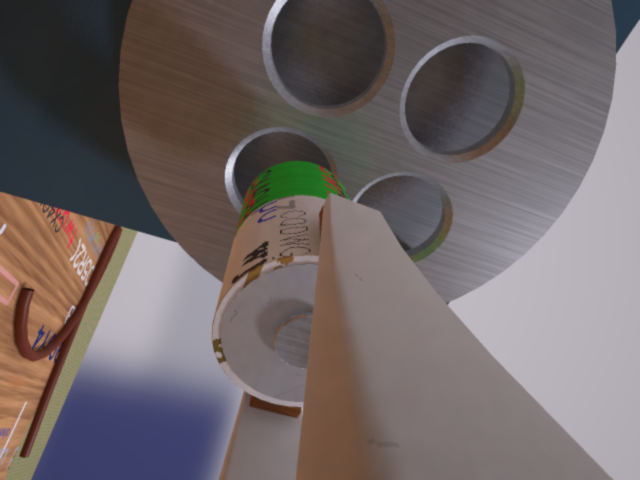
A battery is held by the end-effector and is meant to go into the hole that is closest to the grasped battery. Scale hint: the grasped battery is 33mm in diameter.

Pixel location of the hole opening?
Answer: (282, 183)

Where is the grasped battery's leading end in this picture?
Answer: (296, 213)

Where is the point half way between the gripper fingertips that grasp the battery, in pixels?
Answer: (310, 288)

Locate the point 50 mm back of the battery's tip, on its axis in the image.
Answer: (304, 304)

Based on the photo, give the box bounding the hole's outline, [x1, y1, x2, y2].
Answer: [231, 133, 332, 227]

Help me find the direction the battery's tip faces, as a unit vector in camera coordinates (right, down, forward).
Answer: [-0.08, -0.42, 0.91]

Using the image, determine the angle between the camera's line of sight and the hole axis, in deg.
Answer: 23°

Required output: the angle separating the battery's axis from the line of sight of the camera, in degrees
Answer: 21°

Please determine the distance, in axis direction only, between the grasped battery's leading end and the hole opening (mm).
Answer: 14 mm

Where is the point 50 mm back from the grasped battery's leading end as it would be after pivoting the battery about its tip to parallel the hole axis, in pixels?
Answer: (290, 325)

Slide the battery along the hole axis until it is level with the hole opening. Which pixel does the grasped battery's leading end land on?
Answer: (298, 194)

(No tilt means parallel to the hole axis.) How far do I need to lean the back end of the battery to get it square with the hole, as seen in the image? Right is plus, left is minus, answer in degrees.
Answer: -3°

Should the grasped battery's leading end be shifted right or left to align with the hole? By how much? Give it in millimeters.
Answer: left, 6 mm

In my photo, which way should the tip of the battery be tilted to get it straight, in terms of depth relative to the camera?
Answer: Toward the camera

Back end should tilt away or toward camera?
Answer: away

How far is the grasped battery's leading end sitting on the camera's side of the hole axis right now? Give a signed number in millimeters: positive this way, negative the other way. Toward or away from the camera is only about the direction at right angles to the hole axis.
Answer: -3

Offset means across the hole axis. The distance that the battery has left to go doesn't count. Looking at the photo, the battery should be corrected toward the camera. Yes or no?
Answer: Yes

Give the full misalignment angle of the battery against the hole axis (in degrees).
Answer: 7°
